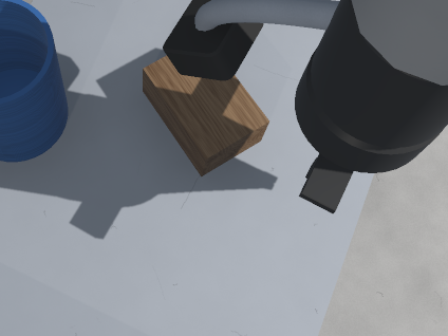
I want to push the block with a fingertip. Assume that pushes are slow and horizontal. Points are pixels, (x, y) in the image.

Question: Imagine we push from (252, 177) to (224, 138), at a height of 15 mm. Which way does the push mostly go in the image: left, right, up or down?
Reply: up

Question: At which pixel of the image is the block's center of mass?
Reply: (202, 105)

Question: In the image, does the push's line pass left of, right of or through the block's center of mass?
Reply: Through it

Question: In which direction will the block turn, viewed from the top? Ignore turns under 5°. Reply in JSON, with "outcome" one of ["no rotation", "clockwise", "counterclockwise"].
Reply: {"outcome": "no rotation"}
